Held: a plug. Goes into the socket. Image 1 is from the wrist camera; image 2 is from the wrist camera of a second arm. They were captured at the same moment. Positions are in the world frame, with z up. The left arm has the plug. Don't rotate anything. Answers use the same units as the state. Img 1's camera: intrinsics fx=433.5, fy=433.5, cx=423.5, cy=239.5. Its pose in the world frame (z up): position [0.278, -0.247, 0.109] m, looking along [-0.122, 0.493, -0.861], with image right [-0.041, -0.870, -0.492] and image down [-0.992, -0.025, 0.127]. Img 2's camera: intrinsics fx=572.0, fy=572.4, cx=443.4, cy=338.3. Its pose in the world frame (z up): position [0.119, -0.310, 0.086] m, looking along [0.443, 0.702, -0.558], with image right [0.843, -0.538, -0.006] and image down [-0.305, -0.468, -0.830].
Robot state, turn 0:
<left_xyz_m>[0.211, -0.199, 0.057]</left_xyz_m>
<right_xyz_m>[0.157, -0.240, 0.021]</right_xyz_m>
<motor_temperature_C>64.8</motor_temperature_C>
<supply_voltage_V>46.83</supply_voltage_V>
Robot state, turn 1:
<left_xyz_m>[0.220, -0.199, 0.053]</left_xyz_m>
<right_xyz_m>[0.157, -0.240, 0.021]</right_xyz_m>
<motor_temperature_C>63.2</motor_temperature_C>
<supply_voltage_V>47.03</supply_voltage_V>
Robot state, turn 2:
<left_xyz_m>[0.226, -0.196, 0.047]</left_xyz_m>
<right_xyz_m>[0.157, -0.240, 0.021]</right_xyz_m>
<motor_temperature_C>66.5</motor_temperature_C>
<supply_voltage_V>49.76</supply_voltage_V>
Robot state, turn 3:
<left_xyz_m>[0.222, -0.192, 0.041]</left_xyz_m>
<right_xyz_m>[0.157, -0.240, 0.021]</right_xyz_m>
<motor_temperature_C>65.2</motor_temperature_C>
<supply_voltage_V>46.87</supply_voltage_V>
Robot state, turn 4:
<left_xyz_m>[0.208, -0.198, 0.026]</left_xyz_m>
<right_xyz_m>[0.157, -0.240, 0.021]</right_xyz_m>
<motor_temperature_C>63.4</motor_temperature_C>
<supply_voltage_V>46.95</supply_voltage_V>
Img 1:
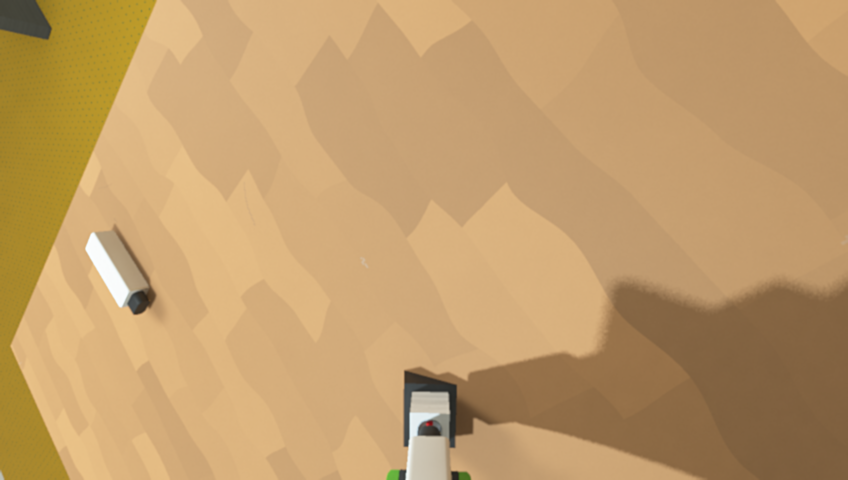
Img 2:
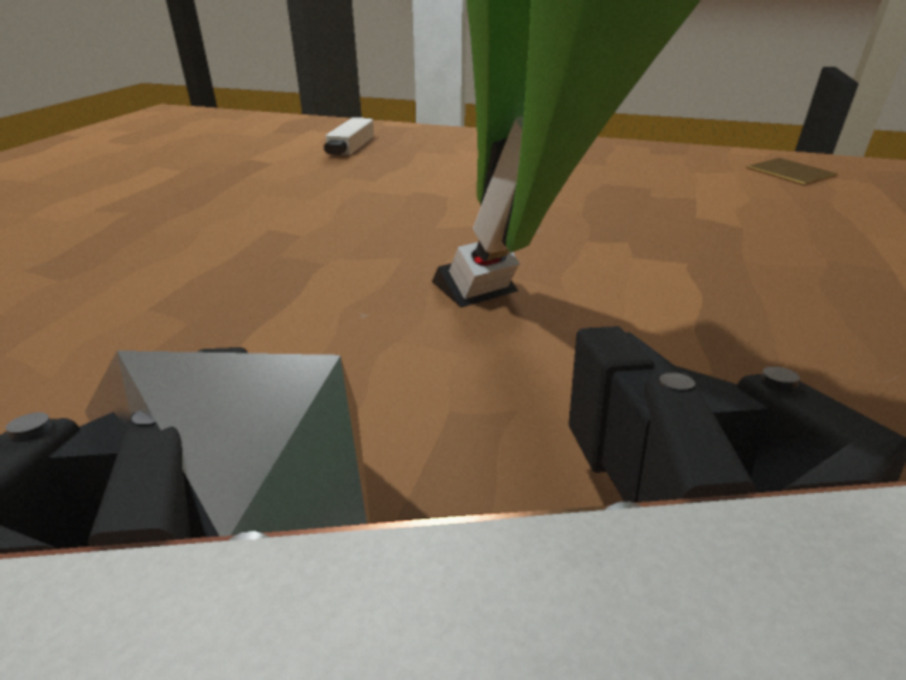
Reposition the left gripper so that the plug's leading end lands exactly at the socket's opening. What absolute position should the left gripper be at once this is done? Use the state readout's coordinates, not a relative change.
[0.208, -0.197, 0.024]

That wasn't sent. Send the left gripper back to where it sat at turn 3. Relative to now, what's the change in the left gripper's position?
[0.014, 0.006, 0.015]

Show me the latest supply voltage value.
46.95 V

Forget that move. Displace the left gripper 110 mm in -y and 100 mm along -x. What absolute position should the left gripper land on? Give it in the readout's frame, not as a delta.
[0.108, -0.308, 0.026]
